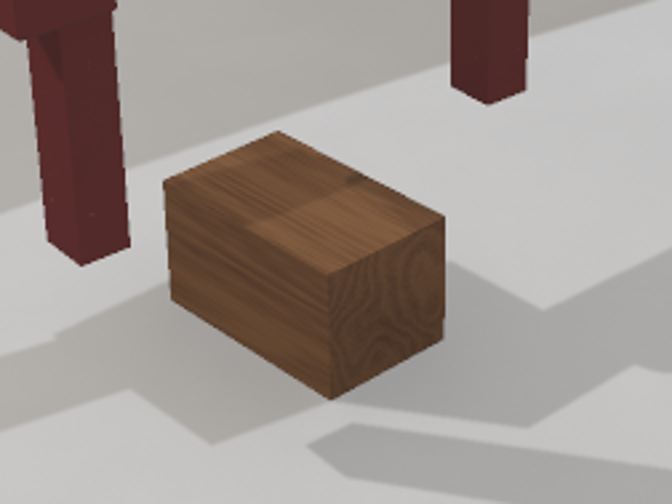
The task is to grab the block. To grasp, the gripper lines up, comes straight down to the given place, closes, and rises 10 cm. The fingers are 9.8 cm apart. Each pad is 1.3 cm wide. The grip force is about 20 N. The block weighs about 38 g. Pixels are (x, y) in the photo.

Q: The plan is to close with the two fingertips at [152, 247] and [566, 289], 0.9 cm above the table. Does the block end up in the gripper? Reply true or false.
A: false
